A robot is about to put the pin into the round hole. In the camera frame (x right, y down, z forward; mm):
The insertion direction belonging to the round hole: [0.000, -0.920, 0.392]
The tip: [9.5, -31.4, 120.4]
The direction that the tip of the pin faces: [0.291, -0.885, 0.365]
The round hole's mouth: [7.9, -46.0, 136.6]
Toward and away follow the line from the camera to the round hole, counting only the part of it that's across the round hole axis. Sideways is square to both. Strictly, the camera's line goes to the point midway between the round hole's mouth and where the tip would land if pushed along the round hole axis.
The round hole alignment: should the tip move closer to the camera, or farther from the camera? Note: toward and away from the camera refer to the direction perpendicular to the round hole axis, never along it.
Farther
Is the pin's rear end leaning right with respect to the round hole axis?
No
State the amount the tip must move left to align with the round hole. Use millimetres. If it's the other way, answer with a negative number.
2.4
